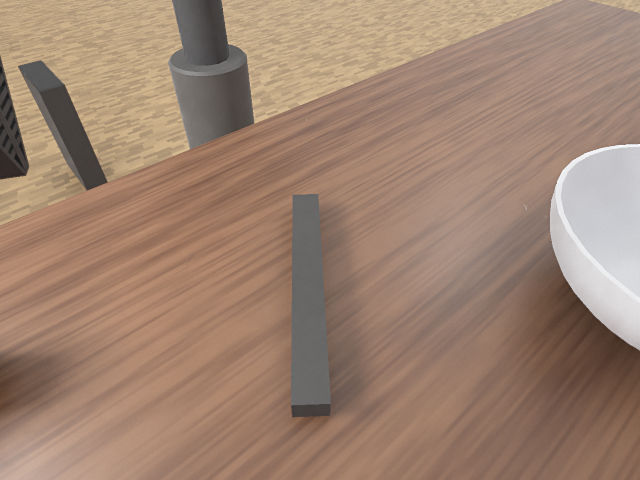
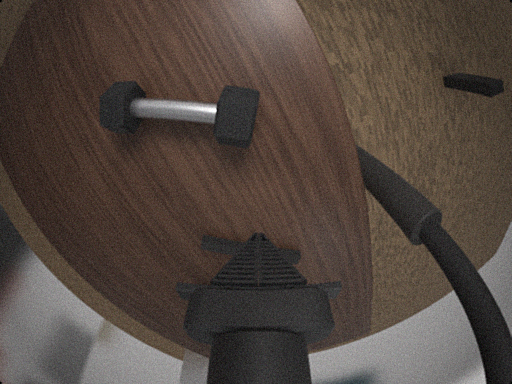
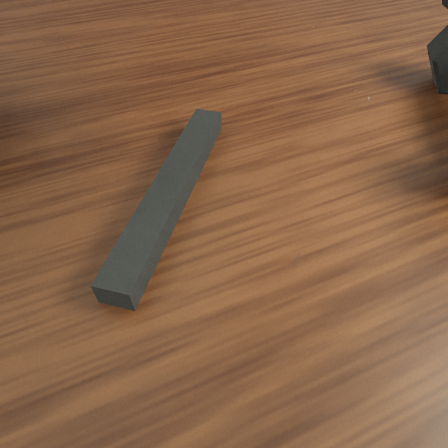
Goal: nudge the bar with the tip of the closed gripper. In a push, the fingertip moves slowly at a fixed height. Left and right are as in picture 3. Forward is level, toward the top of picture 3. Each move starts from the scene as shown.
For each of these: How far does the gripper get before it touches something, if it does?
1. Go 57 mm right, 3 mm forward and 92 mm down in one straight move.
About 93 mm
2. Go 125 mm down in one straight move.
About 111 mm
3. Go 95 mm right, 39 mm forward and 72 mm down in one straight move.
About 98 mm
